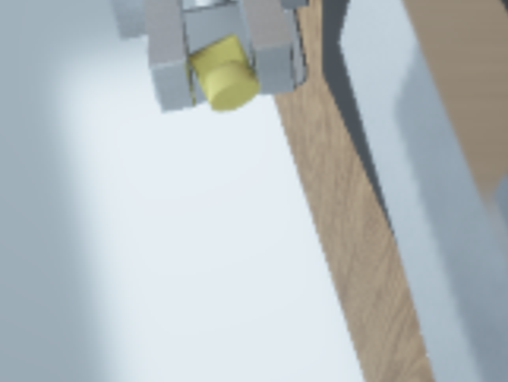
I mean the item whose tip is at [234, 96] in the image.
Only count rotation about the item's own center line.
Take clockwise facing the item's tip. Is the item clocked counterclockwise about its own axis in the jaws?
yes

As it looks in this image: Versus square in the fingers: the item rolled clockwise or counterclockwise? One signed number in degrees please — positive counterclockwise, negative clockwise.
16
